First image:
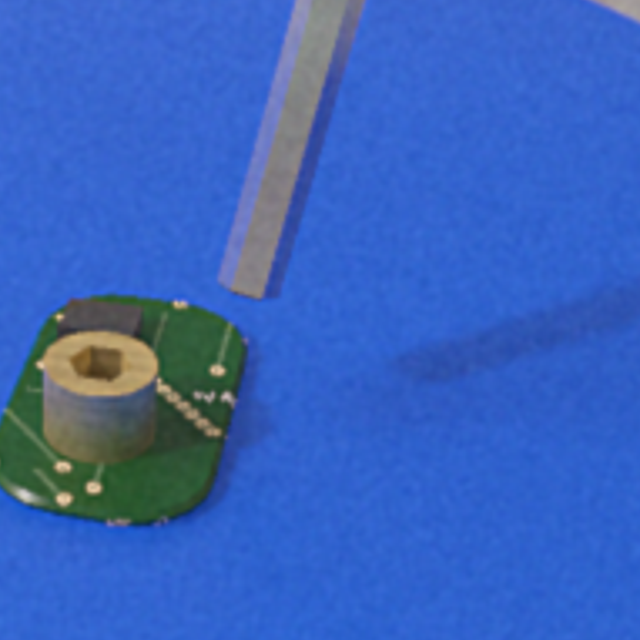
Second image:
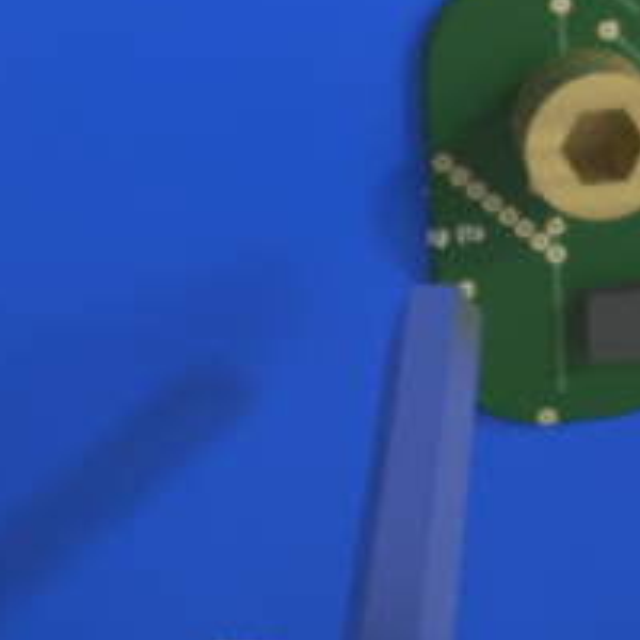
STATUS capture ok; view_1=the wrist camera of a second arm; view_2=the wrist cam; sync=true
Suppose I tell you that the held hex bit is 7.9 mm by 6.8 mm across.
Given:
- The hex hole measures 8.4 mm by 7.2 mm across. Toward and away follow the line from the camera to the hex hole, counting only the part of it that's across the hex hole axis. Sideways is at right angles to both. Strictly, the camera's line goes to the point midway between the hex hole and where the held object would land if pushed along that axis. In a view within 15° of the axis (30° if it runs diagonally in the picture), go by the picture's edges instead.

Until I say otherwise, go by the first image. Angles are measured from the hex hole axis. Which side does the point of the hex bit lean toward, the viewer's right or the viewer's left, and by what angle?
The viewer's left, 12°

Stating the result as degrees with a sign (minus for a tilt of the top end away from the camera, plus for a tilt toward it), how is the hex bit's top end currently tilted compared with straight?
-19°

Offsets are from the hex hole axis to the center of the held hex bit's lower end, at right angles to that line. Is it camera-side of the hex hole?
No.

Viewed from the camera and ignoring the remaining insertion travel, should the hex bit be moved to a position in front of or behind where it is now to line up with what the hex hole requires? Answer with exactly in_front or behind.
in_front

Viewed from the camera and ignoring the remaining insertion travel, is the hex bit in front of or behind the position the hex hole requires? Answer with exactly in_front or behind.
behind

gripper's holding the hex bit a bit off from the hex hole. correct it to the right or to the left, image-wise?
to the left
